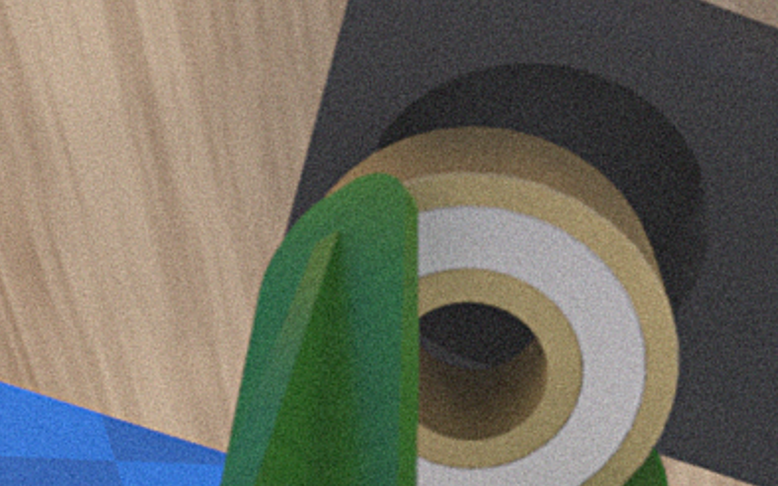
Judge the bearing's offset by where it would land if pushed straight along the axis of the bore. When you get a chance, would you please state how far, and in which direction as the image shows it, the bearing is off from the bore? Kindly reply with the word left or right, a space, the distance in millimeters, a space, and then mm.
left 6 mm
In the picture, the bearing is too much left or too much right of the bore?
Too much left
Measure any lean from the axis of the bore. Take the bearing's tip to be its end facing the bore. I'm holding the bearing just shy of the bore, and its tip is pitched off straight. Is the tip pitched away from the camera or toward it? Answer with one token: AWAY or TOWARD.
AWAY
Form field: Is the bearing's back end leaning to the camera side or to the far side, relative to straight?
The back end leans 10° to the camera side.
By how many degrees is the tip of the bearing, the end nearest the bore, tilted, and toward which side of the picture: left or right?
3° to the left
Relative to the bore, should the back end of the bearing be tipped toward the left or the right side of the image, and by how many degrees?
Toward the left side, 3 degrees
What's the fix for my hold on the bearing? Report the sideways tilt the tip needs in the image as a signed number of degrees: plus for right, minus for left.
3°
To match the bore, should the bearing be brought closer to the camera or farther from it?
Closer
